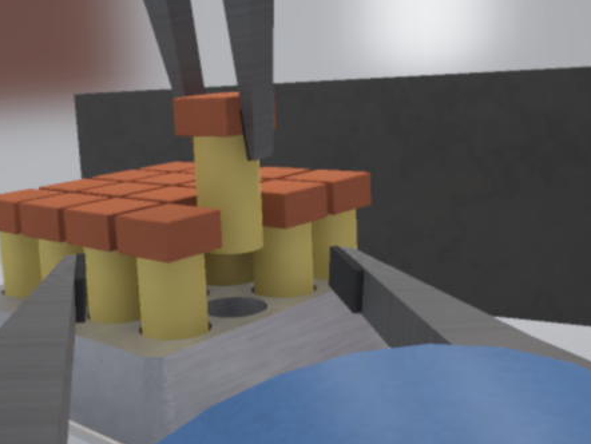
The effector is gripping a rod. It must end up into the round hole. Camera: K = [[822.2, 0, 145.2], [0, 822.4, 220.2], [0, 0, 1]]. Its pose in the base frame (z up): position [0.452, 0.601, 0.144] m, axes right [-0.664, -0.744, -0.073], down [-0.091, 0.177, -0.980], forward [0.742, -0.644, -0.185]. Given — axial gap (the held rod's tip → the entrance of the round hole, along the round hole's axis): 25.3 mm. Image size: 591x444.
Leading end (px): (231, 246)
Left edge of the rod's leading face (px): (200, 248)
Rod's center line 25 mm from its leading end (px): (228, 186)
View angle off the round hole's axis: 73 degrees
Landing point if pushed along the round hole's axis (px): (234, 306)
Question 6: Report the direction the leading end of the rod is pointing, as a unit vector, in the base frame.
[0.00, 0.00, -1.00]
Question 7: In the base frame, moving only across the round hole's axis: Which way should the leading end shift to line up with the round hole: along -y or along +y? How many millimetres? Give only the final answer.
1.4 mm +y
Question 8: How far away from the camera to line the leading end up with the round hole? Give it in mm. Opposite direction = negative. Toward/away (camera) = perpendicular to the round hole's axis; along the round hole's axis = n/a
-1.1
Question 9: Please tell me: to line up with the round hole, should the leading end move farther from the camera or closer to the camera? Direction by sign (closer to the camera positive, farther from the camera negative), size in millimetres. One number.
1.1
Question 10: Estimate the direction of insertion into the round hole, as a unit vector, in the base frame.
[0.00, 0.00, -1.00]
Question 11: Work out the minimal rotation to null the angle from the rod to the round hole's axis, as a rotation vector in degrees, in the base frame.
[0, 0, 0]
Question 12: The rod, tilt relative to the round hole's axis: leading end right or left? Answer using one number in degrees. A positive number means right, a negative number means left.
0
